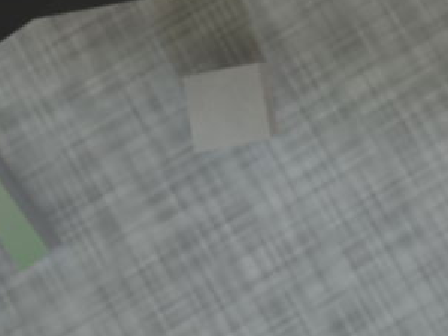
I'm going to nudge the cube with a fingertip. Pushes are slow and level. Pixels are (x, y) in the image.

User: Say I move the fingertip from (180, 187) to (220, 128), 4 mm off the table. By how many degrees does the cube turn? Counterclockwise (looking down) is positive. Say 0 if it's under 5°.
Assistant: 0
